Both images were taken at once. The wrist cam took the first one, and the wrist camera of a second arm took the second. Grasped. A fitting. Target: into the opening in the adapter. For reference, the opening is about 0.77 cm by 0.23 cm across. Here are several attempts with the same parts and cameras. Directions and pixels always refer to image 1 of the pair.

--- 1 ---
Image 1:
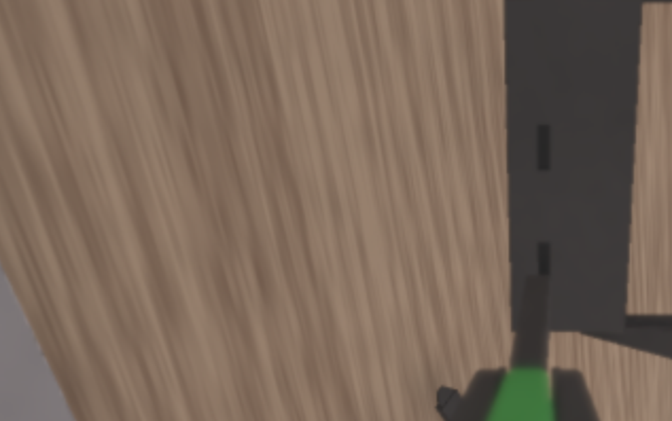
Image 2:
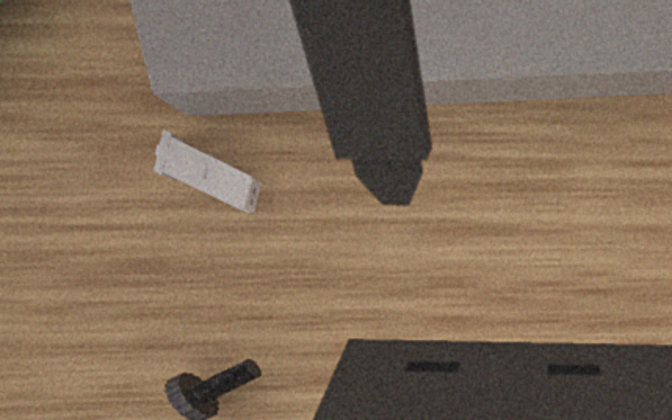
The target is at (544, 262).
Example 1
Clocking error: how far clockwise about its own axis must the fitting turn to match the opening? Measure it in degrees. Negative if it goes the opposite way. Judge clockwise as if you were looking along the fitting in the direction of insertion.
0
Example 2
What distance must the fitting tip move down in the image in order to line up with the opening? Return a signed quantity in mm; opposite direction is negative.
0.0
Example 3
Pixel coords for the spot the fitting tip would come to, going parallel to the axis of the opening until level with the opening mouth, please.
(543, 261)
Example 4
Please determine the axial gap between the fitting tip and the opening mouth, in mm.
22.4 mm

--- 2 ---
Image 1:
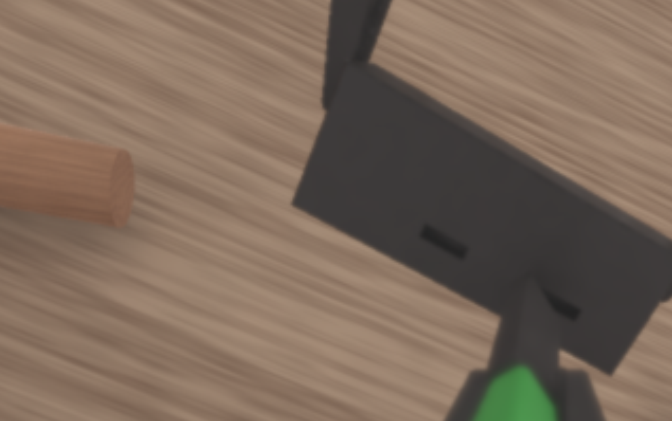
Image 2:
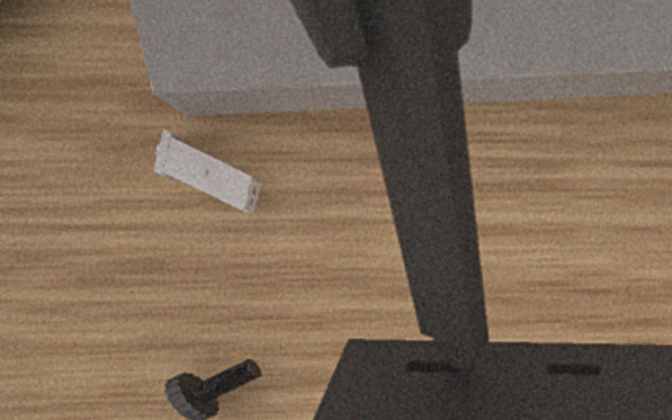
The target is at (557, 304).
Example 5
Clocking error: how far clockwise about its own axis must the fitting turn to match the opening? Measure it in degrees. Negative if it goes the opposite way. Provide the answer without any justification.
-29
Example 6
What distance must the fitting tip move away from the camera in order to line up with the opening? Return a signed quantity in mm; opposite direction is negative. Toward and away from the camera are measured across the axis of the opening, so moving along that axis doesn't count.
1.7
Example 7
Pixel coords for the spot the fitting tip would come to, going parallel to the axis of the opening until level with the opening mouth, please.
(536, 293)
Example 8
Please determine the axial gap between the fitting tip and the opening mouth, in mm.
0.1 mm

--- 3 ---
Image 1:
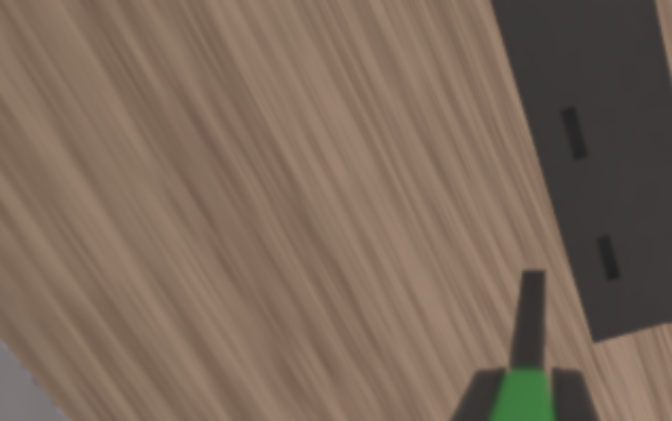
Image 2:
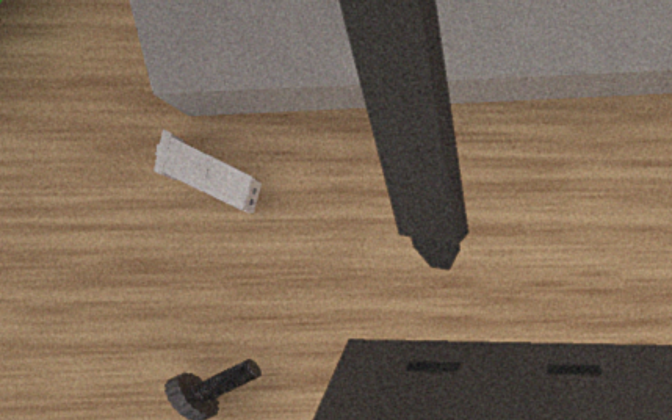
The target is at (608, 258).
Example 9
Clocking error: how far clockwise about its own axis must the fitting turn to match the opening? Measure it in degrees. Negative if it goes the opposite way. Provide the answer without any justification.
-17
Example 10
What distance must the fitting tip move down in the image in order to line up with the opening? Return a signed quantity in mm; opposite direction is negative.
-3.2
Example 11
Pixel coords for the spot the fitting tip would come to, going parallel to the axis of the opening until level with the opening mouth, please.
(536, 276)
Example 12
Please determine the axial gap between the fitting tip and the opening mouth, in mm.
8.2 mm

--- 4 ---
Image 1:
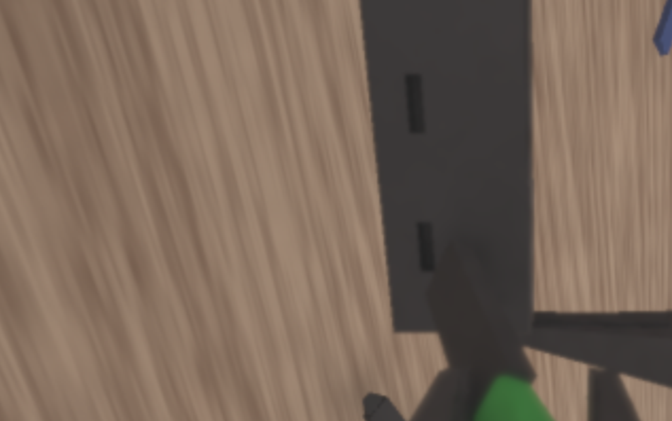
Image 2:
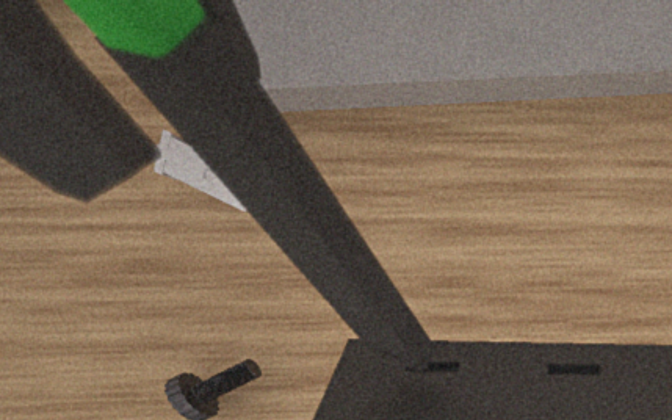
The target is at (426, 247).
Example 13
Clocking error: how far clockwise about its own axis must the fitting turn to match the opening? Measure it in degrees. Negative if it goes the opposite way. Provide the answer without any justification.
-29
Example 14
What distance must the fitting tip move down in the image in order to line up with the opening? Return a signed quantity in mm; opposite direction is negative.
-1.2
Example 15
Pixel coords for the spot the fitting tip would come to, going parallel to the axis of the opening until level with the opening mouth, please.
(444, 255)
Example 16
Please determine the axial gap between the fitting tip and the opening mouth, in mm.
1.8 mm
